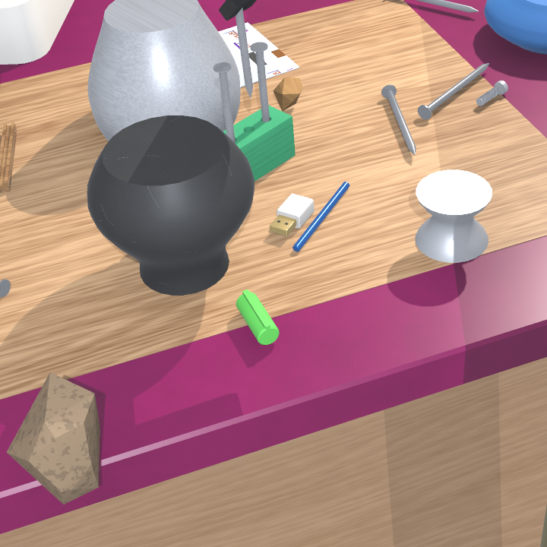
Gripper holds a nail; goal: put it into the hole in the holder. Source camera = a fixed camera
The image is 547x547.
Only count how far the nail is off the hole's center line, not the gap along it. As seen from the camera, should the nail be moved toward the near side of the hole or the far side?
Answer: near

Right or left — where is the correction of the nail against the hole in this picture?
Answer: Left
